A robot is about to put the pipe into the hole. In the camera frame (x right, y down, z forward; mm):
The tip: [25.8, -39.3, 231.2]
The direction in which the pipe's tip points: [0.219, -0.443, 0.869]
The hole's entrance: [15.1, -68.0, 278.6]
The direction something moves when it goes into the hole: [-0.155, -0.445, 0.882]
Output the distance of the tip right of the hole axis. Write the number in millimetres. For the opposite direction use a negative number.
2.0
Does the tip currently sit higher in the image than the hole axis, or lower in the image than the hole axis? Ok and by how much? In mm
4.2 mm lower
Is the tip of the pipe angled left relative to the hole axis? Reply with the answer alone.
no
